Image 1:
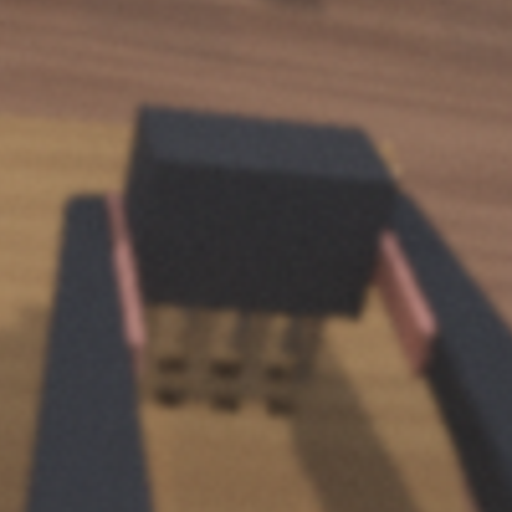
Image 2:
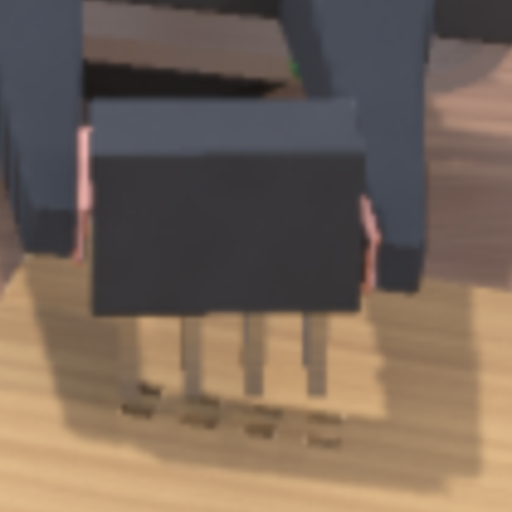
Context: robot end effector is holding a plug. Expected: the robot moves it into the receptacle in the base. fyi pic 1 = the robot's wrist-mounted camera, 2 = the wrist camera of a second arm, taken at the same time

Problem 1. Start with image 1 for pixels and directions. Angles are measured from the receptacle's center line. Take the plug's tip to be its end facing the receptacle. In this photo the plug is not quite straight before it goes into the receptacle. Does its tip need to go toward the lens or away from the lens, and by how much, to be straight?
Away from the lens, 7°
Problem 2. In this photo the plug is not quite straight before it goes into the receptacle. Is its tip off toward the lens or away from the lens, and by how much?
Toward the lens, 7°
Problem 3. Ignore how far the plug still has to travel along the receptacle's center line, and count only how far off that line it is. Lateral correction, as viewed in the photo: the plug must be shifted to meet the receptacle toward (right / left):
Left
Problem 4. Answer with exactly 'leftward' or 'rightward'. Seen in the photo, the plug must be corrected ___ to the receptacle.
leftward
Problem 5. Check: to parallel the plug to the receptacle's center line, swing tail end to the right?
No
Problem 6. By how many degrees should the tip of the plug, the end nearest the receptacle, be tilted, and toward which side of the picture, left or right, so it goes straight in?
6° to the right
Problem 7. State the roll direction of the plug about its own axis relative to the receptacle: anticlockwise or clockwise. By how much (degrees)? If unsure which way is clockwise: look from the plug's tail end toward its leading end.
10° anticlockwise
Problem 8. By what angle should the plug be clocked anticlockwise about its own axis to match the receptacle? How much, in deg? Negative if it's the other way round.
-10
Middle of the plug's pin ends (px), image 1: (215, 361)
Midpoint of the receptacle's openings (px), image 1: (198, 382)
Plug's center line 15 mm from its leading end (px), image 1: (249, 218)
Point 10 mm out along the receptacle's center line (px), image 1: (208, 298)
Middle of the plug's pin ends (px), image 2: (221, 379)
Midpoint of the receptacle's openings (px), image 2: (233, 413)
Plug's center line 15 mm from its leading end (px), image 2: (223, 212)
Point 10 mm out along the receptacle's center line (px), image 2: (248, 301)
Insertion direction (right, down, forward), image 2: [-0.11, 0.93, 0.35]
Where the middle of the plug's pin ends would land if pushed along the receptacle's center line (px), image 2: (217, 410)
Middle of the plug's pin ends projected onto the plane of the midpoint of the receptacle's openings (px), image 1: (212, 384)
